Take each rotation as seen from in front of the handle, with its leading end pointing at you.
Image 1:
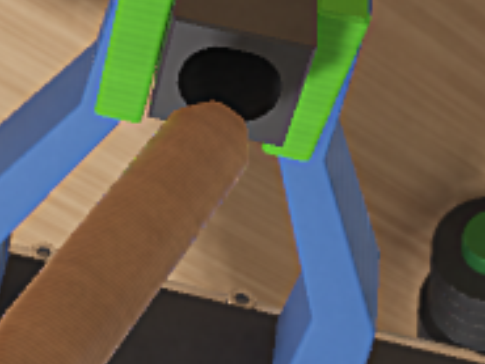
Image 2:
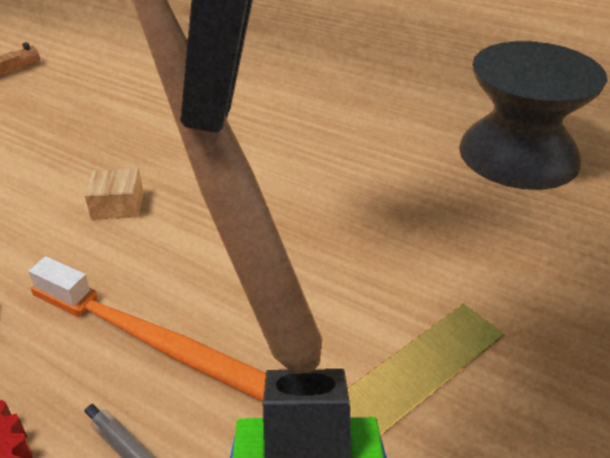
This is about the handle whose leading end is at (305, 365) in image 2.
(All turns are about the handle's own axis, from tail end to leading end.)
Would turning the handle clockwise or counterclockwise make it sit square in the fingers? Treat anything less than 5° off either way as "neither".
Clockwise
